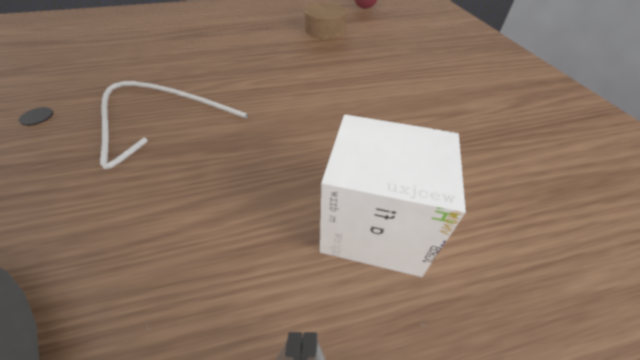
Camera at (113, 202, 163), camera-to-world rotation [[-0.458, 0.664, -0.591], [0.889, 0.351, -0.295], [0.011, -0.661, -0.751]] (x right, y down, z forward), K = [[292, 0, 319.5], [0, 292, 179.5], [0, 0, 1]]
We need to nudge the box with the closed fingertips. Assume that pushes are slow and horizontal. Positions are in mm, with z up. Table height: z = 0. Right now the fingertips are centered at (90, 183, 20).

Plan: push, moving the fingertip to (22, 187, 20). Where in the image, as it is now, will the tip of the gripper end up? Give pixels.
(367, 230)

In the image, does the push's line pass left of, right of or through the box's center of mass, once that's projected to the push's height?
Through it

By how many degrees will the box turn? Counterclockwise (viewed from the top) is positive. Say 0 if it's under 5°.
0

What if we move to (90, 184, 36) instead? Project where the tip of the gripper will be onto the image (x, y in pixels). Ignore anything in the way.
(304, 338)

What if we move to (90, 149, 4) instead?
(245, 318)

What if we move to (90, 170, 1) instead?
(281, 341)

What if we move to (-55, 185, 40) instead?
(409, 126)

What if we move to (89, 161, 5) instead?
(265, 328)
